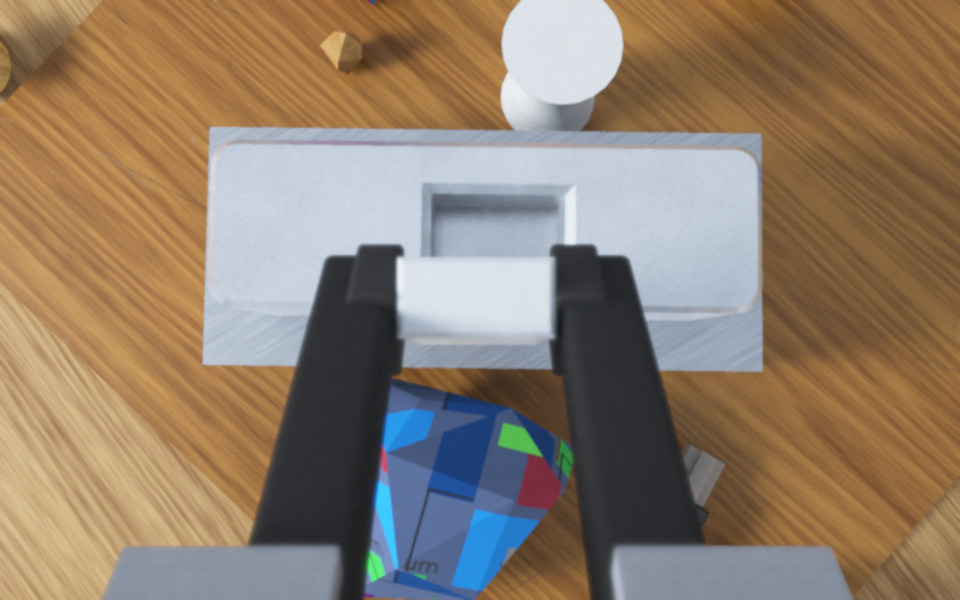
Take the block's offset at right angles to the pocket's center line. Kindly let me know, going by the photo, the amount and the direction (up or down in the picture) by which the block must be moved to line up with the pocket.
Up, 18.0 mm
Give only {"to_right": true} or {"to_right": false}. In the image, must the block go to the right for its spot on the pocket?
{"to_right": true}
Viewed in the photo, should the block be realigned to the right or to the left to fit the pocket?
Right
